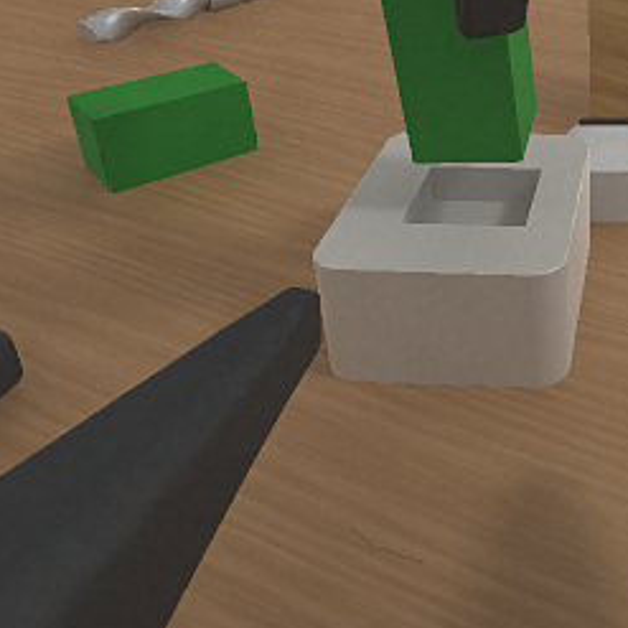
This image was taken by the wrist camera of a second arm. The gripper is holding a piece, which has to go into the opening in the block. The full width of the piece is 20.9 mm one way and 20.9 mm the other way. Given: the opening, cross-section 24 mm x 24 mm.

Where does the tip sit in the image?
(478, 136)
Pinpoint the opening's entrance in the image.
(475, 194)
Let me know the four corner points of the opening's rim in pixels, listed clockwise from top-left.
(431, 166), (542, 169), (525, 226), (400, 222)
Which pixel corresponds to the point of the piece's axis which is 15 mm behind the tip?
(468, 68)
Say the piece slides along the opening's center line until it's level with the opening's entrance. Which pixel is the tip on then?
(482, 191)
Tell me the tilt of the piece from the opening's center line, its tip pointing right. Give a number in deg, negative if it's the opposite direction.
4.0
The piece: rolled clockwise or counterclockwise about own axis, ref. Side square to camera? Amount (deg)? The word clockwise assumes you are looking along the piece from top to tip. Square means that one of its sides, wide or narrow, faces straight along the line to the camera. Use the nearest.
14.8° clockwise
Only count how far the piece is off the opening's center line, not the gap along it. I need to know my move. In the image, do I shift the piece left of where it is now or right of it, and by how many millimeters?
Left of it, 1.4 mm
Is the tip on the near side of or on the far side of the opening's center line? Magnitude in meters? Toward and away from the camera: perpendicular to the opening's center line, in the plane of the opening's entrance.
0.0012 m to the far side
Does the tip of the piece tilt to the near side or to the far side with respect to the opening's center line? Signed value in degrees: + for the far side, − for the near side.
4.3
